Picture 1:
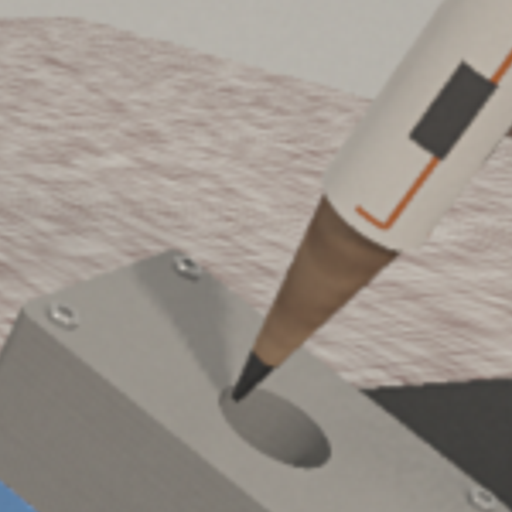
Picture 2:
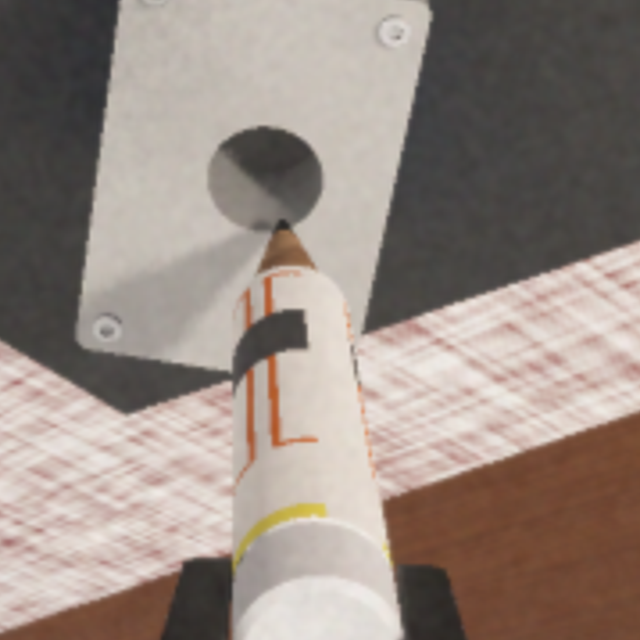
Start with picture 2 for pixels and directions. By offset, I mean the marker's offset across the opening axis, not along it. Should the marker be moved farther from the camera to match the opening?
No
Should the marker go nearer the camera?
Yes
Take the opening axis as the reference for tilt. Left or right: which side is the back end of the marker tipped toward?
Right
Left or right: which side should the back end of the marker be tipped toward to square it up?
Left
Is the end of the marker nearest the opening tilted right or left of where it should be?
left
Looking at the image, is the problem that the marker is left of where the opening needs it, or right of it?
It's right of it.
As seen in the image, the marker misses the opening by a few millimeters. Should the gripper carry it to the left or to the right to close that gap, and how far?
To the left, 3.4 mm
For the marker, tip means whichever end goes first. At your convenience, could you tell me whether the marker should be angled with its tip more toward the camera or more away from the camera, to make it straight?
Toward
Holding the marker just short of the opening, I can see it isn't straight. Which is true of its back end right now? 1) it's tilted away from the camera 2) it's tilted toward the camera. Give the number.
2
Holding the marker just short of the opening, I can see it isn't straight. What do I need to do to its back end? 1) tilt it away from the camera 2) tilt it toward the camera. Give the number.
1
